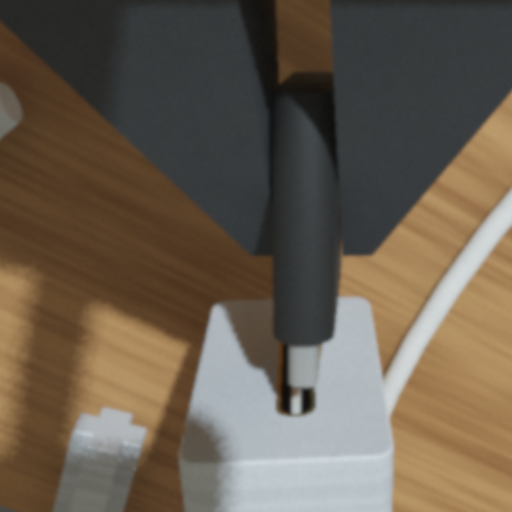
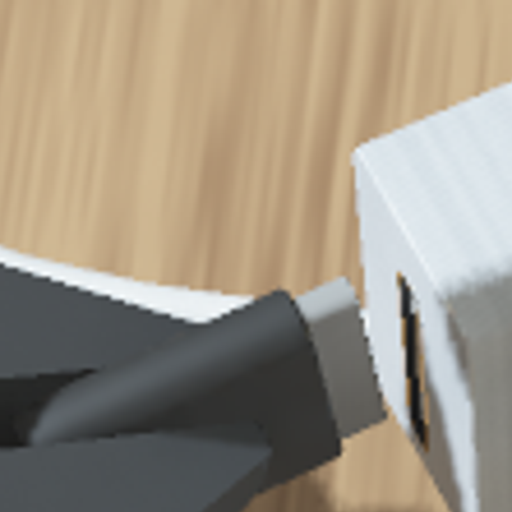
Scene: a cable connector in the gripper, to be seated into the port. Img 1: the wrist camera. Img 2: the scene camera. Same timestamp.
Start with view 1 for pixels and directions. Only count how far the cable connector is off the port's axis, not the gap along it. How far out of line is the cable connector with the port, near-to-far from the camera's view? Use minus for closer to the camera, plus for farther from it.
-3.6 mm
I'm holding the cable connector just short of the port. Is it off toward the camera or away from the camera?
It's off toward the camera.
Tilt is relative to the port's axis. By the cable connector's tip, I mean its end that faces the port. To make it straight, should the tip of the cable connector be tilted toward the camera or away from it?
The tip should be tilted 5.7° away from the camera.
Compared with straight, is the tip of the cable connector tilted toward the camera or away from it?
The tip is tilted 5.7° toward the camera.
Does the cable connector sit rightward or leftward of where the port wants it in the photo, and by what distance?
Rightward, 2.5 mm
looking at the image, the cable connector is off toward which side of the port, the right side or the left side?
the right side
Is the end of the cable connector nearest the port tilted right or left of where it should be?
left
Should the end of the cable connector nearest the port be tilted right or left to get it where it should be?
right
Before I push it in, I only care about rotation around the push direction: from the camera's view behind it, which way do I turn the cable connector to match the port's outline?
Counterclockwise
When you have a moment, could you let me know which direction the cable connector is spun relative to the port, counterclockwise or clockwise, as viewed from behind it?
Clockwise
